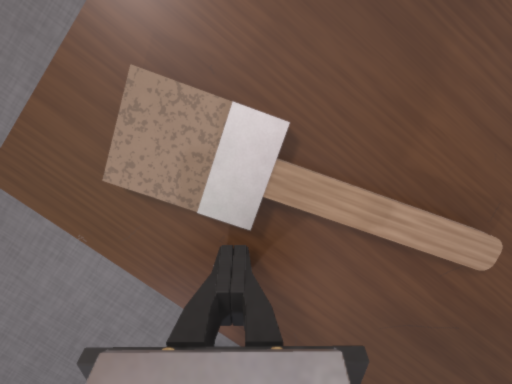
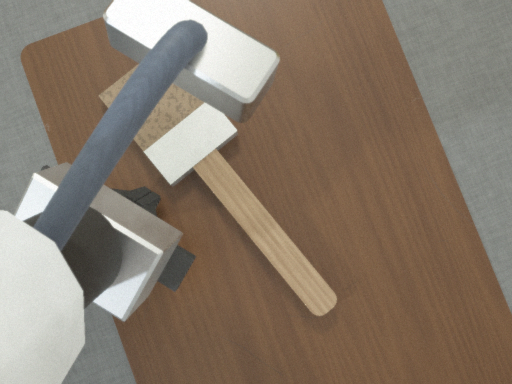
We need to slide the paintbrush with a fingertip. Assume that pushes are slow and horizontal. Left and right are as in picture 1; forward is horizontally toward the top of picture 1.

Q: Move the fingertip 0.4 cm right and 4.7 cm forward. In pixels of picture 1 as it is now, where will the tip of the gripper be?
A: (242, 169)

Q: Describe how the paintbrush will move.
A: It slides, and turns clockwise by about 20° (seen from above).

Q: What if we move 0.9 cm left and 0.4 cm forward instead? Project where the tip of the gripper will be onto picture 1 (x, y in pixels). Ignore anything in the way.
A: (217, 254)

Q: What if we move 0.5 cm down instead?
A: (235, 257)
